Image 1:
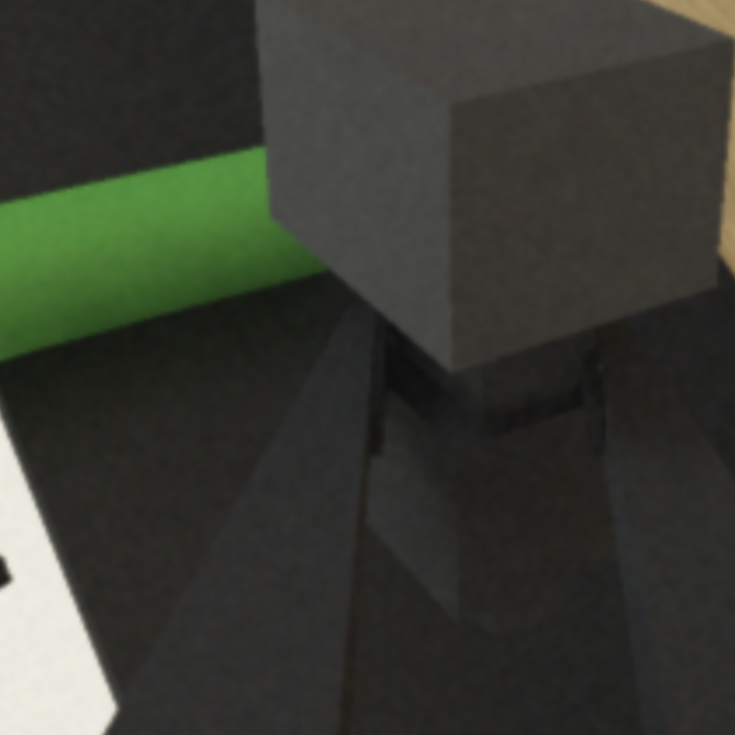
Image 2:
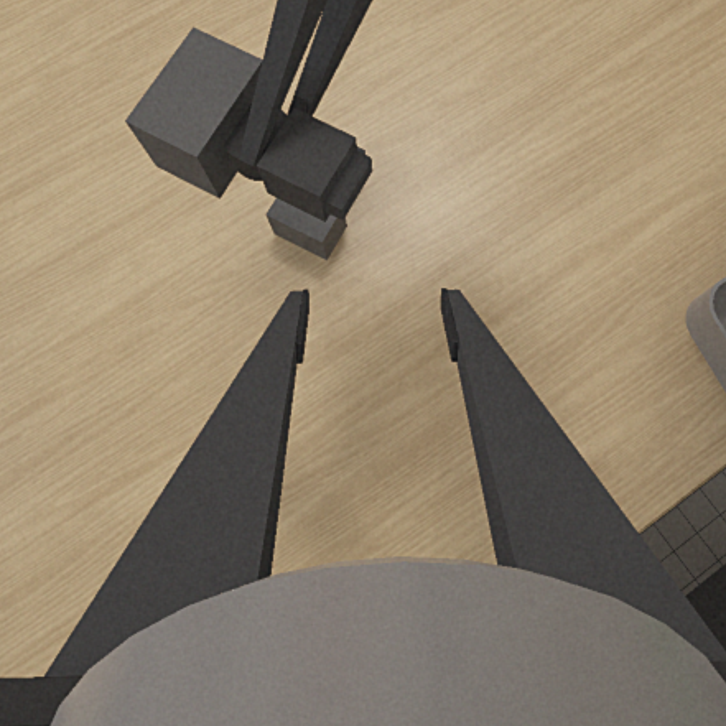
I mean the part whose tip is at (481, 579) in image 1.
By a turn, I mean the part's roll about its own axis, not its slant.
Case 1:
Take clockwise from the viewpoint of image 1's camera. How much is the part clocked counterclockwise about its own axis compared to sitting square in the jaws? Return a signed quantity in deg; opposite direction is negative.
31
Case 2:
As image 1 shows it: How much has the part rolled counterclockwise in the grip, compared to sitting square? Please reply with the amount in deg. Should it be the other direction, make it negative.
31
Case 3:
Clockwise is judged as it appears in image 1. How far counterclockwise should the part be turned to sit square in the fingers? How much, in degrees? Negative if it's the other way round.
-31
